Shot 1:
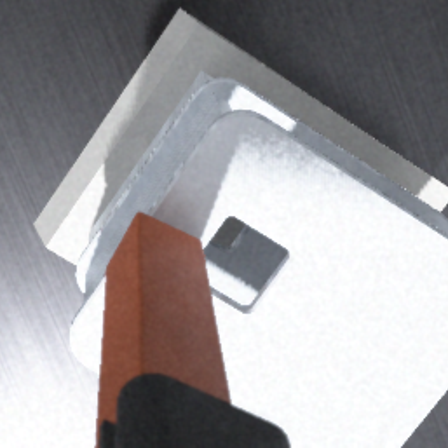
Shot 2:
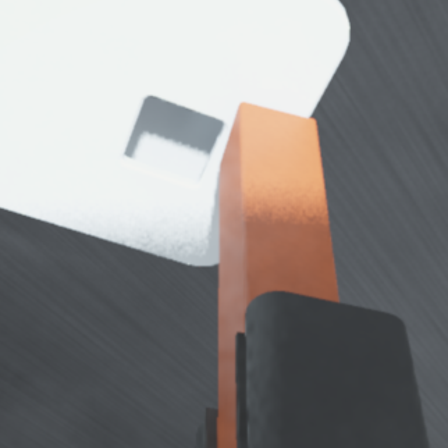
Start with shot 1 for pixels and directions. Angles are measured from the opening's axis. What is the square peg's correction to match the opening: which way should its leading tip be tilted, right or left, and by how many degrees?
Left, 2 degrees
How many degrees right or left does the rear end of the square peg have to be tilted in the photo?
2° right.
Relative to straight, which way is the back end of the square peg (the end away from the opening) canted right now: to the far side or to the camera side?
Far side
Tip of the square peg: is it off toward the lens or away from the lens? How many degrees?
Toward the lens, 2°
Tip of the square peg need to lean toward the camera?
No
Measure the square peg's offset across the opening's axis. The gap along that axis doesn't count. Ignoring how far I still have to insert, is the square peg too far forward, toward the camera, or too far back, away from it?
It's too far forward.
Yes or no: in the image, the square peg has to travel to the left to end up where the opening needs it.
No
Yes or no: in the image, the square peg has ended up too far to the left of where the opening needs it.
Yes
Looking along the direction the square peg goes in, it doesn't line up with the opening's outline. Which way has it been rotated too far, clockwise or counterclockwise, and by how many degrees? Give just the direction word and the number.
counterclockwise 6
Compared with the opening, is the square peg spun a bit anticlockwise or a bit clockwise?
anticlockwise
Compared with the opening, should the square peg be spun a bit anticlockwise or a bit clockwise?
clockwise
